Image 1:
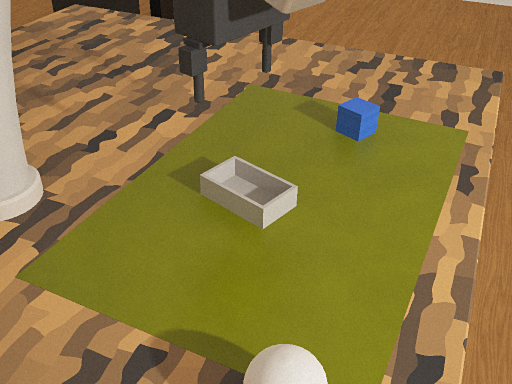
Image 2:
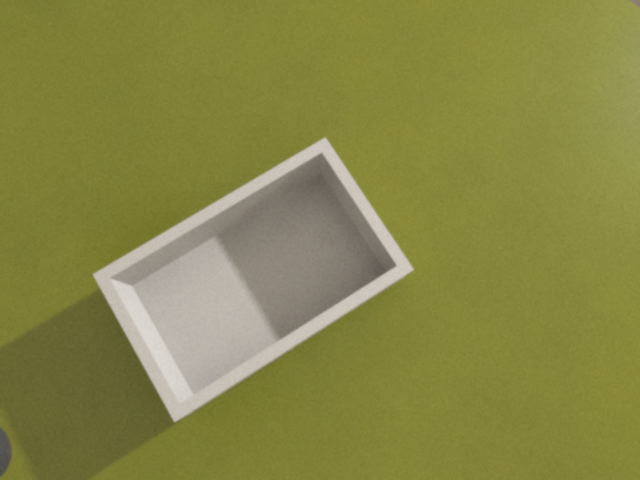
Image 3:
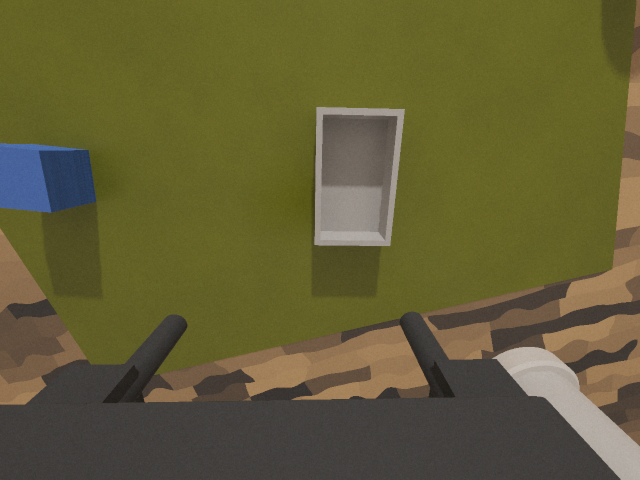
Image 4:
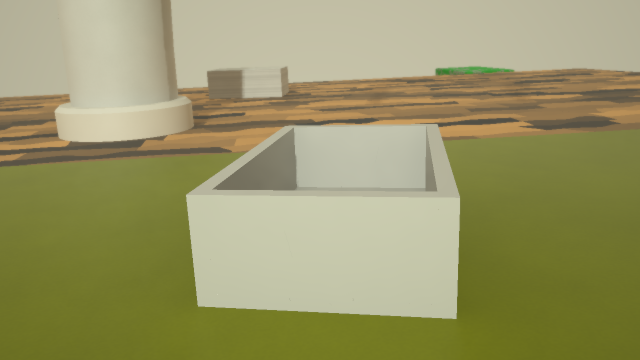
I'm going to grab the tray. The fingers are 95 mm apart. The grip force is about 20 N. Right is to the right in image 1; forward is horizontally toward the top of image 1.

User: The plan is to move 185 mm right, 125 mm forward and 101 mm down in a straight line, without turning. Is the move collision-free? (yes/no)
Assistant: no
